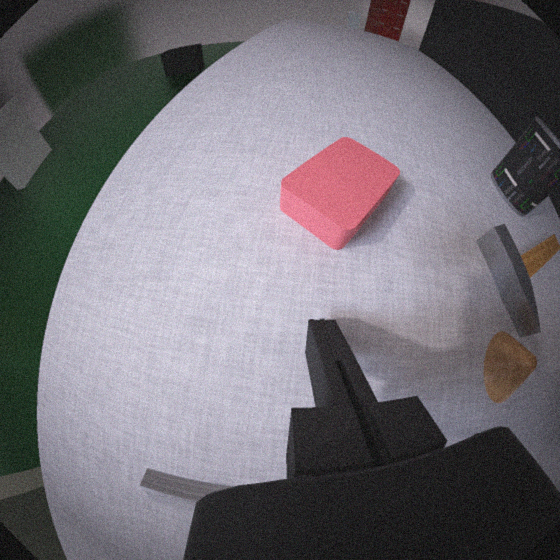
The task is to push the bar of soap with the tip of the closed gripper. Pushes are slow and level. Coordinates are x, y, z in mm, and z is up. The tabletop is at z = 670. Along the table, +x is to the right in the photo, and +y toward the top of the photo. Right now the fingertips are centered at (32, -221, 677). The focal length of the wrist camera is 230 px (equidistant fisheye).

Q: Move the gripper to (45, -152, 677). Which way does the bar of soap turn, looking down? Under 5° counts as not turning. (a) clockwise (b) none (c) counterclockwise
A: b
